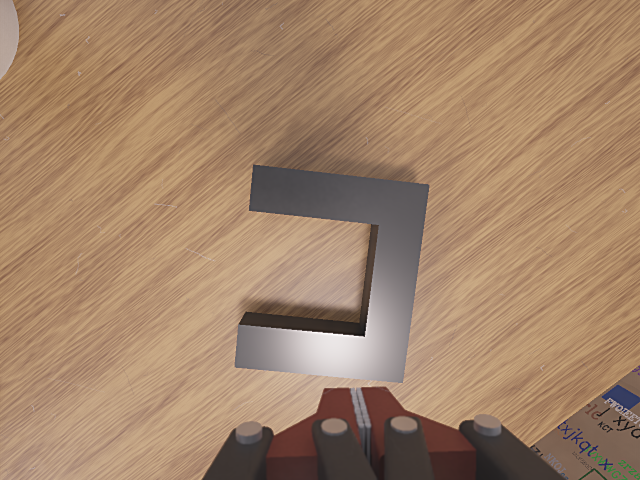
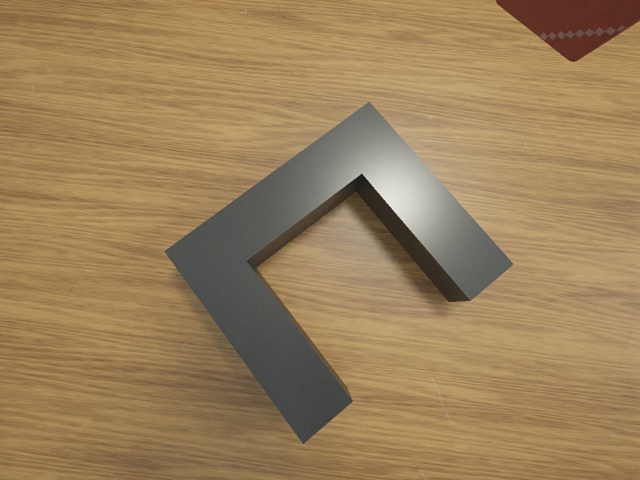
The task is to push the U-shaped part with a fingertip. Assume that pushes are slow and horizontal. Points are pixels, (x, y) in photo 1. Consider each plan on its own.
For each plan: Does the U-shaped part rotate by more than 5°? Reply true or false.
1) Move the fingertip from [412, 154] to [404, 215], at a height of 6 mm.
true
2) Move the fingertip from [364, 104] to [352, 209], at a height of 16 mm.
false
